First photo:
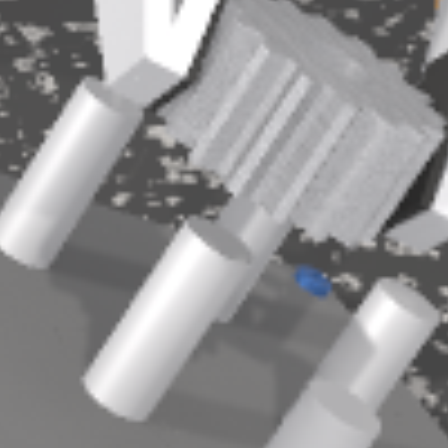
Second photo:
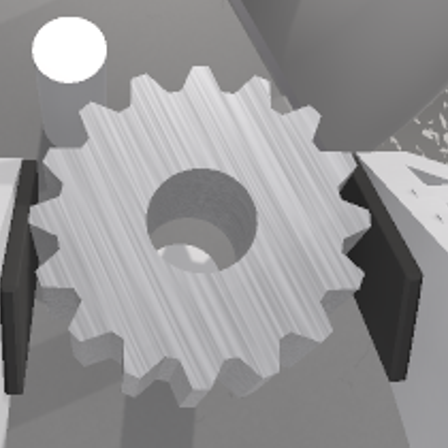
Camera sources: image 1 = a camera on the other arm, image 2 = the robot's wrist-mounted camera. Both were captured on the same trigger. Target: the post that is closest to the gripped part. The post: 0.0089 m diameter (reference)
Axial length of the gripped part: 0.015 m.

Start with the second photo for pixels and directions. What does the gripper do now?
It's lined up and straight, so push it straight on.
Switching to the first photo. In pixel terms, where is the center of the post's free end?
[220, 239]
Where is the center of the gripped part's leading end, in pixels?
[264, 169]
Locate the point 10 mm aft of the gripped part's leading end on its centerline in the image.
[311, 97]
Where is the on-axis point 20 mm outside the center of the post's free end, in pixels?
[313, 98]
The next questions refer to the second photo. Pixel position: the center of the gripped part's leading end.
[188, 262]
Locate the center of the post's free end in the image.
[180, 282]
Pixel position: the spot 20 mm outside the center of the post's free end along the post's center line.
[195, 234]
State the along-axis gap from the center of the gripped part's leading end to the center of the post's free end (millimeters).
9.9 mm
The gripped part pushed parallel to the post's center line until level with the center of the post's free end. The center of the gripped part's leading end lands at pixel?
[181, 284]
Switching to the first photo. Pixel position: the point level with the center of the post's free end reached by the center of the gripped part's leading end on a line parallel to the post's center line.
[218, 238]
